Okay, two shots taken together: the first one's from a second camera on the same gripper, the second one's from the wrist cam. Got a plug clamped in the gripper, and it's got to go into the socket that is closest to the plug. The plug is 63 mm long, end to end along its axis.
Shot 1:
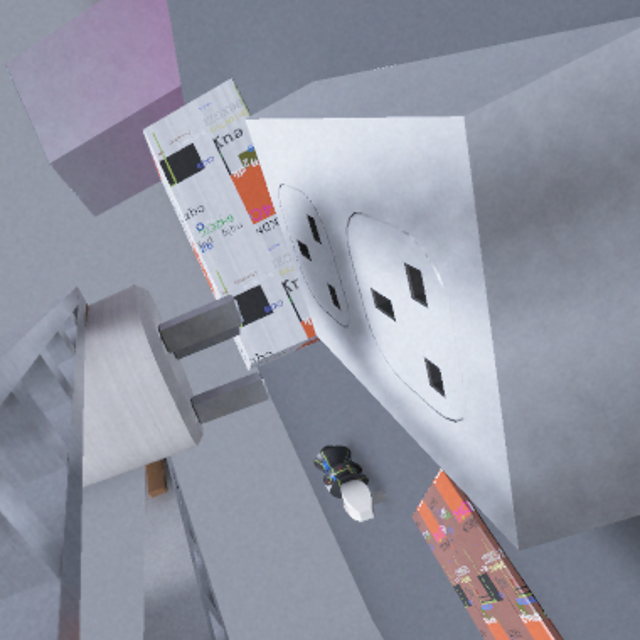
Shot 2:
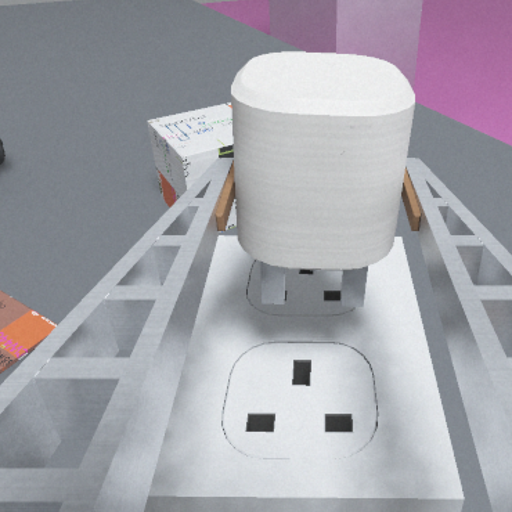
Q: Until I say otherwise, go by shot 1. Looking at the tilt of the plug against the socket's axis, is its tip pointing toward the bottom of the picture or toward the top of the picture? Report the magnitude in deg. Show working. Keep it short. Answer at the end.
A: Tip at (242, 332)
30 mm back along its center line: (135, 376)
If it were straight, that would be at (137, 380)
The difference has a component of 4.4 px toward the top of the picture
At about 3.7 px/mm, that's 4.4 / 3.7 = 1.2 mm
Its rear end leans asin(1.2 / 30) = 2° that way, so its tip points toward the bottom of the picture
=> down, 2°

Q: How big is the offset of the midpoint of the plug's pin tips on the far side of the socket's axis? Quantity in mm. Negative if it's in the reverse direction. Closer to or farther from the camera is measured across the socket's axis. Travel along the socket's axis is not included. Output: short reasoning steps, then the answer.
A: Shot 1: tip at (242, 332), socket at (400, 316)
Shot 2: tip at (312, 279), socket at (300, 393)
Let g be the gap along the axis, d the offset away from shot 1's camera, and s the offset downward in shot 1
s ≈ -11.2 mm
In shot 1 it looks 32.4 mm out along the axis: 0.95 g + 0.32 d + 0.02 s = 32.4
In shot 2 it looks 31.1 mm out along the axis: 0.6 g + 0.72 d - 0.35 s = 31.1
Solving: g = 30.1 mm, d = 12.7 mm
=> 12.7

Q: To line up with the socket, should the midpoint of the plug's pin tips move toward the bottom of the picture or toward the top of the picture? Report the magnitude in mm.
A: down, 11.2 mm

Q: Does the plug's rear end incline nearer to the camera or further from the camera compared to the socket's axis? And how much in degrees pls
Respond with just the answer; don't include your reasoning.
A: nearer, 1°

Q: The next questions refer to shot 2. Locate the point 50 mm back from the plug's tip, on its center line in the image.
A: (320, 123)

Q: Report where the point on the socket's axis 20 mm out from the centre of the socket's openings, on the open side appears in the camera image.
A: (299, 346)

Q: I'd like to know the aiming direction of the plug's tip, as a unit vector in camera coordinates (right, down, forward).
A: [-0.05, 0.87, 0.49]

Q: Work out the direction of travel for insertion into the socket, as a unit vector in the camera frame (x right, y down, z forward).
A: [0.00, 0.87, 0.49]

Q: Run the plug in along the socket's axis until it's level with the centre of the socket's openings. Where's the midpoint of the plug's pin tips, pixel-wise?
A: (313, 349)

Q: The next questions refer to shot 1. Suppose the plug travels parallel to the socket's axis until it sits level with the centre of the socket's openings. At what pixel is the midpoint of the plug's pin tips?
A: (361, 279)
